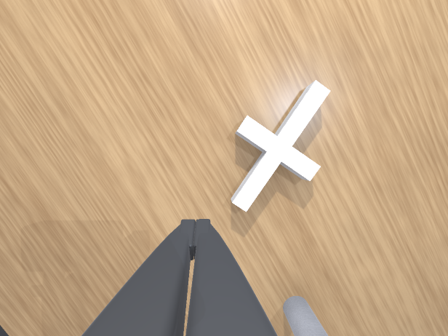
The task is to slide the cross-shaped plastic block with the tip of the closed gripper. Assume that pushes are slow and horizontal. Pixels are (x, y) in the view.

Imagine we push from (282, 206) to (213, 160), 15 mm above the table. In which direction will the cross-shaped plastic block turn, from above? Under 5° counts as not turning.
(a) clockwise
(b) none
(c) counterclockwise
a
